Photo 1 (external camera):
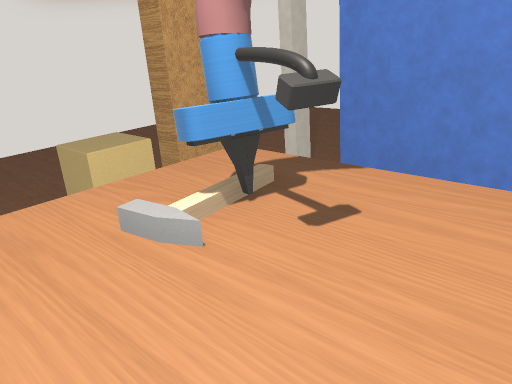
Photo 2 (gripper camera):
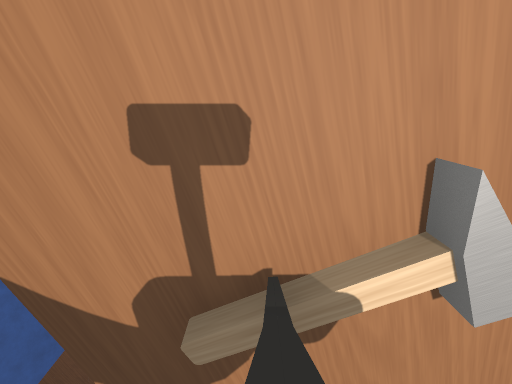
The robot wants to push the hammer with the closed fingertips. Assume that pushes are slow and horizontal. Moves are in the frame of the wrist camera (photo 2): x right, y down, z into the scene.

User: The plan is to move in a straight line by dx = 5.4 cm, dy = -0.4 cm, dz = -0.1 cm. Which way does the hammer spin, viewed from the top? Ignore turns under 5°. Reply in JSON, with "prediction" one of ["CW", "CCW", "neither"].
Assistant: {"prediction": "CCW"}

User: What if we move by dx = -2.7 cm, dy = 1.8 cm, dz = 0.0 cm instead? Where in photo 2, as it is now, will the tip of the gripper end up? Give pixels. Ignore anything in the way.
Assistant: (231, 310)

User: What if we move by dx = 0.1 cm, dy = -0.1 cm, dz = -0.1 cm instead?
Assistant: (273, 281)

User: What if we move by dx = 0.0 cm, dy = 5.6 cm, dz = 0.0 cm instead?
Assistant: (272, 369)

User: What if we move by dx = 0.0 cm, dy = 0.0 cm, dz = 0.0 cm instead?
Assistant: (272, 282)

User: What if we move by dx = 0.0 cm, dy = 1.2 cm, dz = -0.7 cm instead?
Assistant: (273, 307)

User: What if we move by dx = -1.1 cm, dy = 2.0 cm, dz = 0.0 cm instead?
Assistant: (256, 313)
